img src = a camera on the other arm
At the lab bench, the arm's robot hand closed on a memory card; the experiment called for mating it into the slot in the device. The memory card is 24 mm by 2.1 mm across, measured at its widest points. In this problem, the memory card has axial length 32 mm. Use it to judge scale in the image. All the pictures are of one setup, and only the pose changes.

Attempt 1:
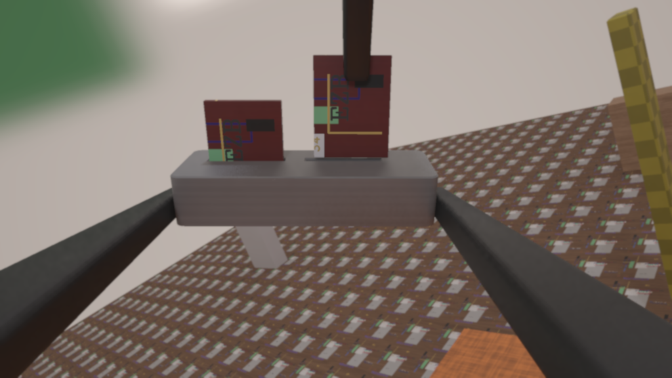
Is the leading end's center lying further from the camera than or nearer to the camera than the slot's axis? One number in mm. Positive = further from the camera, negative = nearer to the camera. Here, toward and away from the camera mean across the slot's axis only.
1

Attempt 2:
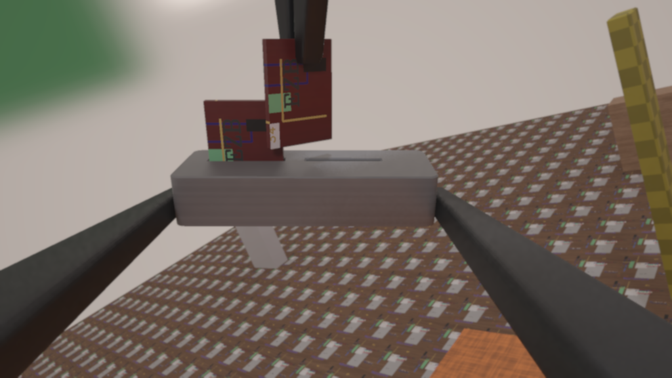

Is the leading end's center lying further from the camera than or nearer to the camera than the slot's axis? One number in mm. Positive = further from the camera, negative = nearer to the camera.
0

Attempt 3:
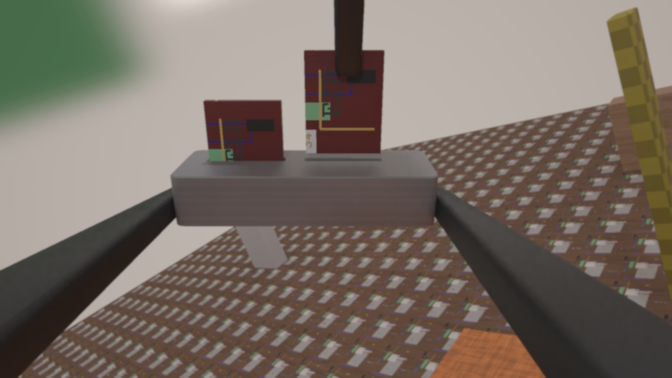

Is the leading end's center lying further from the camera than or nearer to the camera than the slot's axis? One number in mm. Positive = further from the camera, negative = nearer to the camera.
0

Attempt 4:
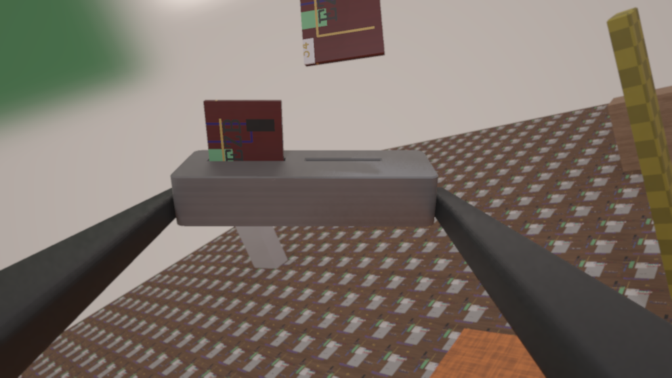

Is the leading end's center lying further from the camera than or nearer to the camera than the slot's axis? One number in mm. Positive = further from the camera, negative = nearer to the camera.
-3

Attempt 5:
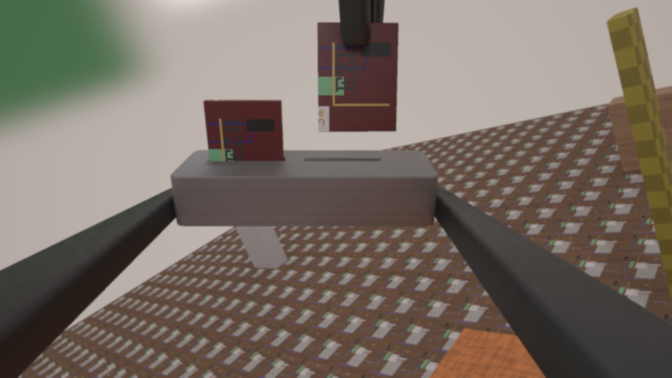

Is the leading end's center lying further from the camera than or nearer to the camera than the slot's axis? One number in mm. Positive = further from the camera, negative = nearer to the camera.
-4

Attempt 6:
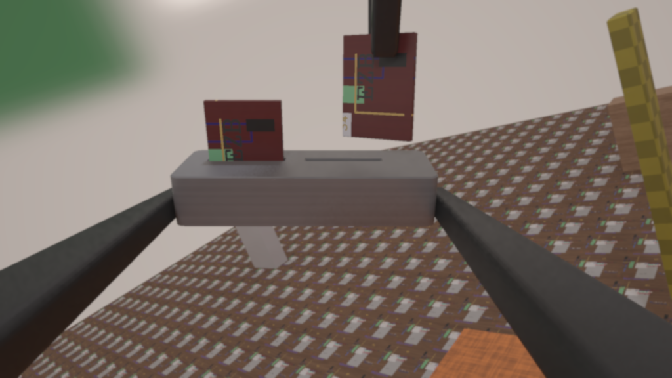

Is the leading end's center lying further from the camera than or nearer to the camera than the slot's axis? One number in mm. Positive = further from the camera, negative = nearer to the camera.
1

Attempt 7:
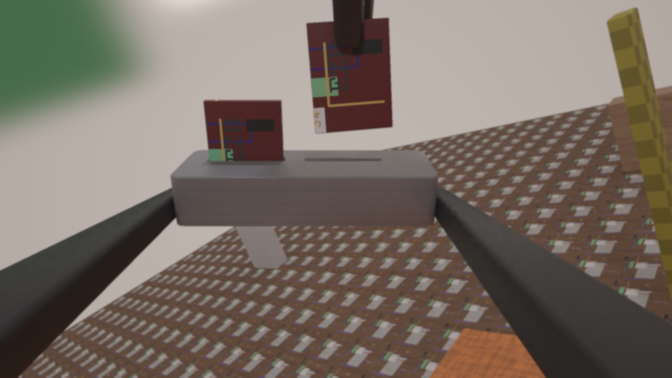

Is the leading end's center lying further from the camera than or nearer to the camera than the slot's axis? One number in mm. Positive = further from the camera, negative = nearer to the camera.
-4

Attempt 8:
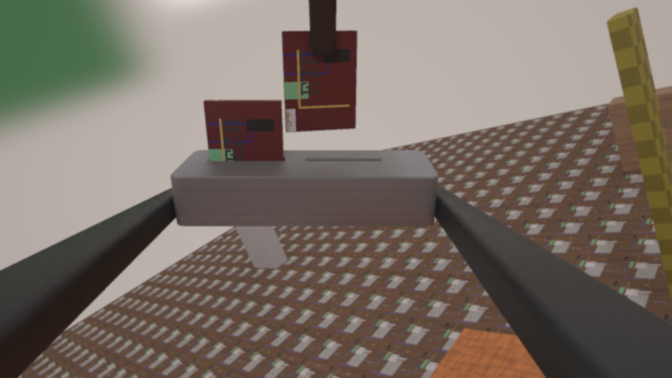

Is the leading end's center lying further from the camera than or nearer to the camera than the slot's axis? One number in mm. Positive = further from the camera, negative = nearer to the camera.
10
